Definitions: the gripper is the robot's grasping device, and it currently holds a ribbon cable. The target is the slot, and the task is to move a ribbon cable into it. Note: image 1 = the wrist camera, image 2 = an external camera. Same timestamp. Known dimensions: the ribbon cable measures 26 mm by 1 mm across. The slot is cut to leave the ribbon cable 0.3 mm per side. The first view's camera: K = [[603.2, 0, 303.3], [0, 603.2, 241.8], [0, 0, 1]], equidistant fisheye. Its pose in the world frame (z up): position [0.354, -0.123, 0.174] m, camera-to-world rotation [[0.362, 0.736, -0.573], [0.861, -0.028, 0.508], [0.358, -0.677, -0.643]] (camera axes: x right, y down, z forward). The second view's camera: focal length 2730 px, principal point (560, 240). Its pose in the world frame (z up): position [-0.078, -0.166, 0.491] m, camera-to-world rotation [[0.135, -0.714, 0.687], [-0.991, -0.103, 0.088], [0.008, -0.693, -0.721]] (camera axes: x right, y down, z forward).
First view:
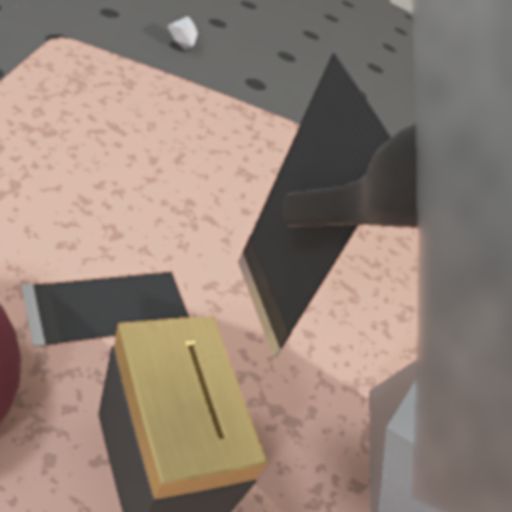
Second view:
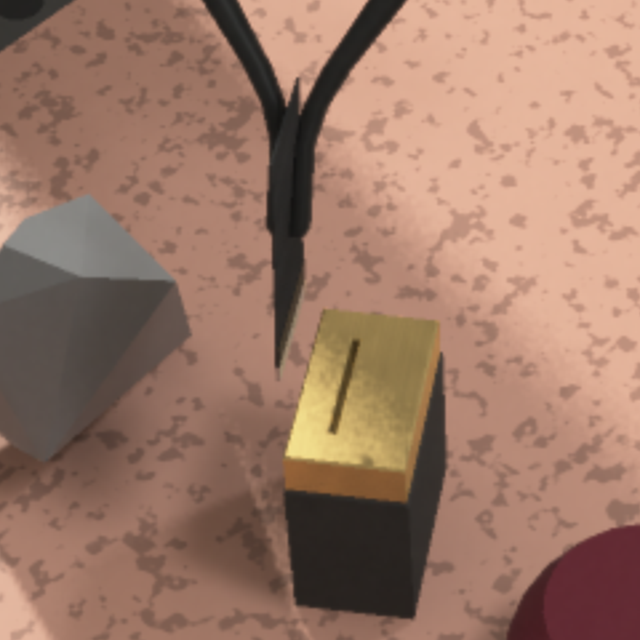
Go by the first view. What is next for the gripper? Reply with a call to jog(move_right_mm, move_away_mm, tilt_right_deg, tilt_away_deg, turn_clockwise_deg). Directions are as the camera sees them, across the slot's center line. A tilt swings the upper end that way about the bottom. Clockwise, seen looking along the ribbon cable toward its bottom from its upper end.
jog(-2.3, -10.9, 0, 3, 0)
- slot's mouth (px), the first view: (205, 388)
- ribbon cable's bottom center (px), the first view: (256, 307)
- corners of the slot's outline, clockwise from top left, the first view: (187, 343), (193, 342), (225, 437), (219, 438)
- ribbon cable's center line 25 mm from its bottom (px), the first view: (293, 235)
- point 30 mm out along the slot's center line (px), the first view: (240, 314)
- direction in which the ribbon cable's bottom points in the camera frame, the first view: [-0.35, 0.64, 0.69]
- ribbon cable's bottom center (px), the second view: (290, 335)
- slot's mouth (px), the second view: (344, 385)
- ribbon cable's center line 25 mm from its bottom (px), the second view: (288, 247)
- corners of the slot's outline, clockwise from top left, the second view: (352, 338), (359, 339), (335, 433), (328, 432)
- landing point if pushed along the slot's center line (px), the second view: (297, 405)
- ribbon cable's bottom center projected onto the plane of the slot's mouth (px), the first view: (229, 360)
